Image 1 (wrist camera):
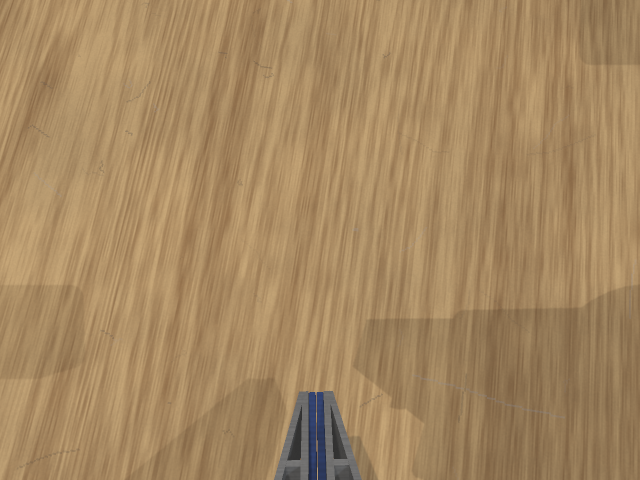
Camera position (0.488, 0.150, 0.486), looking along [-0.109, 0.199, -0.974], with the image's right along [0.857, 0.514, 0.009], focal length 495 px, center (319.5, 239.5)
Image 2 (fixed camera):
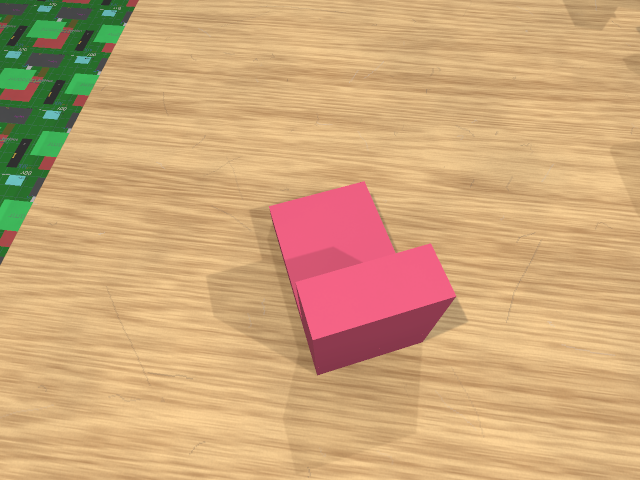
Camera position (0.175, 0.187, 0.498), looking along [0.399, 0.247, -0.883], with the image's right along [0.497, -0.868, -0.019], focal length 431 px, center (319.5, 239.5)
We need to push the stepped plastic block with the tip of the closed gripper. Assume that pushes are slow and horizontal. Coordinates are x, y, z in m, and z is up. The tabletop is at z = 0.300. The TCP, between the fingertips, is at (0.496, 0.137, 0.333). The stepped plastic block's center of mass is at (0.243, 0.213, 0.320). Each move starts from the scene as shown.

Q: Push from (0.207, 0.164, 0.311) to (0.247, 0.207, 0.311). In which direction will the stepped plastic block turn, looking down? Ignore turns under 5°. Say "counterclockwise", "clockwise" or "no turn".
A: counterclockwise

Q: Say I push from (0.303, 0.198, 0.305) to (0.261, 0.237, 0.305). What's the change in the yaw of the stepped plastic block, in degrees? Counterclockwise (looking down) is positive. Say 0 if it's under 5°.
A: 35

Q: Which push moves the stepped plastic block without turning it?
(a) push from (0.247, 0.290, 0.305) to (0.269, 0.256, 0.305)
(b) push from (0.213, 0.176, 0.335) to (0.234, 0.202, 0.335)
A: (b)
